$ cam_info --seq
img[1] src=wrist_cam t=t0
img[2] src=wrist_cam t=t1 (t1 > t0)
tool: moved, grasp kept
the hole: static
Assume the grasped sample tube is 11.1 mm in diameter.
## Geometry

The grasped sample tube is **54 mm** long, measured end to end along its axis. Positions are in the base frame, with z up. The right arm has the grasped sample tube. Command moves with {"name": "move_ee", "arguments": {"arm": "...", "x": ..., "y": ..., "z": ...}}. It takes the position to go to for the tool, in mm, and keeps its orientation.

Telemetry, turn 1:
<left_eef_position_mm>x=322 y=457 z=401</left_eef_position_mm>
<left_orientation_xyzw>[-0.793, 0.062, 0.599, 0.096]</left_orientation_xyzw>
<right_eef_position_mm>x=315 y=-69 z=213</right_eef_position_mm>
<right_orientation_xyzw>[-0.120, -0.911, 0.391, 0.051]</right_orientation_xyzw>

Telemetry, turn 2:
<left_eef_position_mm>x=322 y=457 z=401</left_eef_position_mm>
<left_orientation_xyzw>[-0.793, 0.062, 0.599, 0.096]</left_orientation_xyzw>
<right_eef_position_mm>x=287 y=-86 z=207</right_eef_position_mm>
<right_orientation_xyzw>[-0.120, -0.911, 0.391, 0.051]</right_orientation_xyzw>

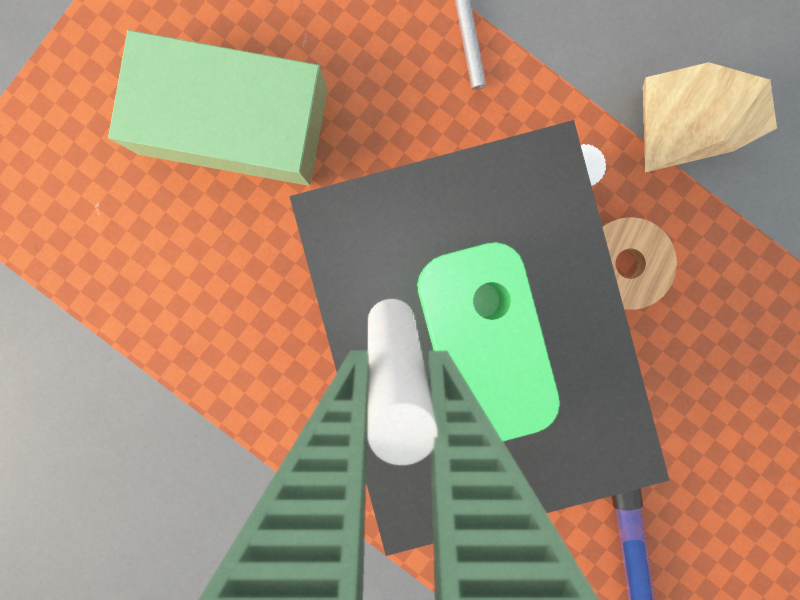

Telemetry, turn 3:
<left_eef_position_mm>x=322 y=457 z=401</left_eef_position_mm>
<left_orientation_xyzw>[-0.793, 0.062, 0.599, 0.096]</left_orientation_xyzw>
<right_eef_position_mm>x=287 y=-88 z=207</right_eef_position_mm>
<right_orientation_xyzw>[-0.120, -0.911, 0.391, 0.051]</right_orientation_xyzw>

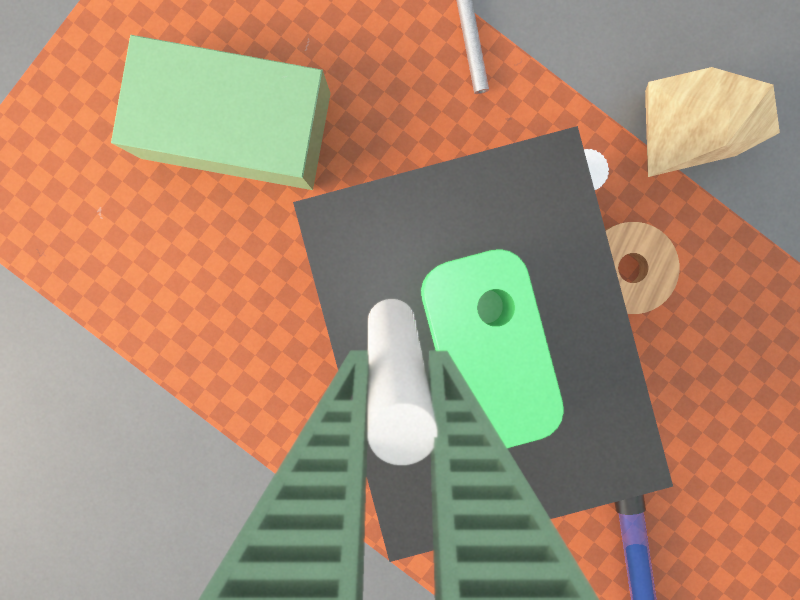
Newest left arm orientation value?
[-0.793, 0.062, 0.599, 0.096]
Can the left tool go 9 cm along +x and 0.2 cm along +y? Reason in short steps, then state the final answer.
Now at x=322 y=457 z=401
Move by x=90 y=2 z=0
x: 322 + 90 = 412
y: 457 + 2 = 459
z: 401 + 0 = 401
Answer: {"name": "move_ee", "arguments": {"arm": "left", "x": 412, "y": 459, "z": 401}}
